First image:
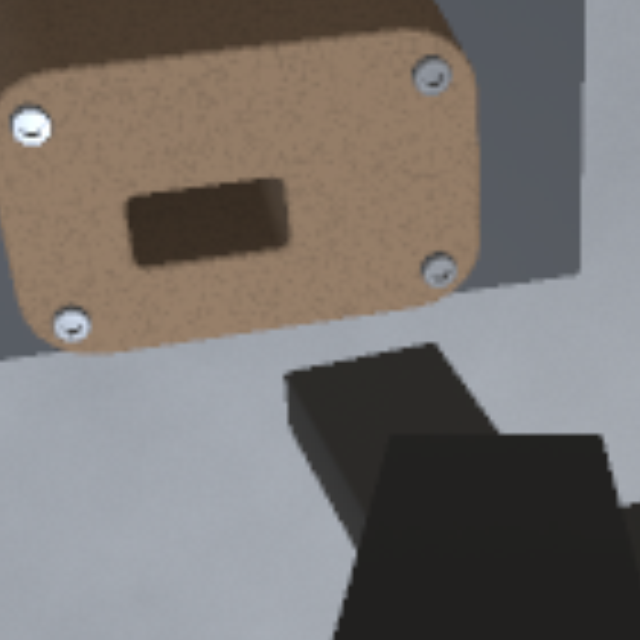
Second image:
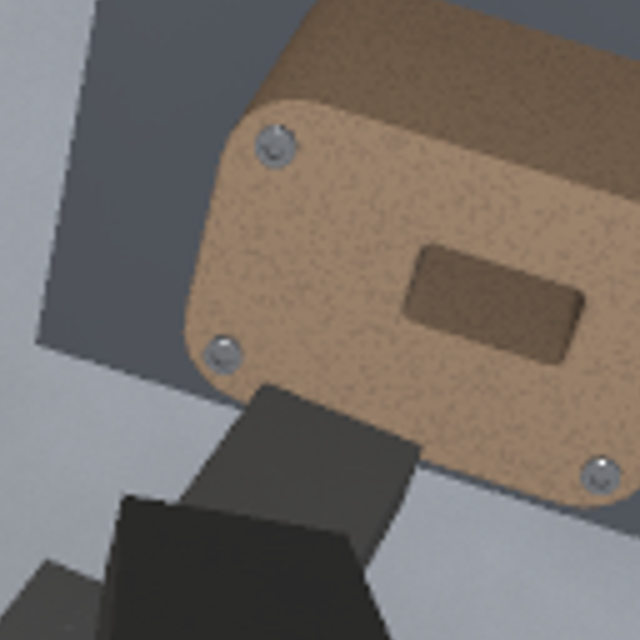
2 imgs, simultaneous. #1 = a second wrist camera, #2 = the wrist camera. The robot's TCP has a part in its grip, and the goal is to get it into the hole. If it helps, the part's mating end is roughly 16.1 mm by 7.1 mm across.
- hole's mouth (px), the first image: (209, 223)
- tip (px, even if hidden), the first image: (360, 383)
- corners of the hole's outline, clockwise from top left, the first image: (123, 198), (284, 177), (291, 247), (135, 269)
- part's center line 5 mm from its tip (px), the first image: (376, 407)
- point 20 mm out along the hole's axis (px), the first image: (235, 316)
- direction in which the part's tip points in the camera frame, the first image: [-0.37, -0.58, 0.72]
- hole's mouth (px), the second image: (491, 307)
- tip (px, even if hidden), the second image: (335, 440)
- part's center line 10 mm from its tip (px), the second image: (300, 495)
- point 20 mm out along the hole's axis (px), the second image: (466, 394)
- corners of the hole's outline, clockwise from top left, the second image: (422, 243), (588, 295), (559, 370), (398, 319)
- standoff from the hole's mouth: 35.9 mm
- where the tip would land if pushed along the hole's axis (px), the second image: (397, 279)
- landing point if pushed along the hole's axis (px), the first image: (299, 210)
